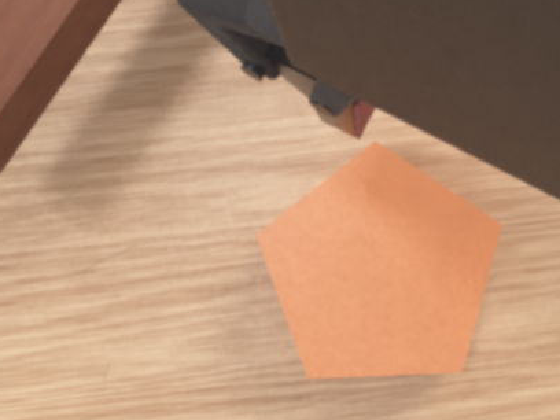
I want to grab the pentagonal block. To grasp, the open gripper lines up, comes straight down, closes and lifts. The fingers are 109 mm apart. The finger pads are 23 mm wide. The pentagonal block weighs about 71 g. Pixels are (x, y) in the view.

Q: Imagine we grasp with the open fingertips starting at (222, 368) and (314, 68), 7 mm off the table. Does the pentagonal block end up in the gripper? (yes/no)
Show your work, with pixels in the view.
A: Way in: clear.
The fingers overlap it by 11 mm from their tips.
They meet a corner or a slope.
That's too steep for friction to hold.
Answer: no
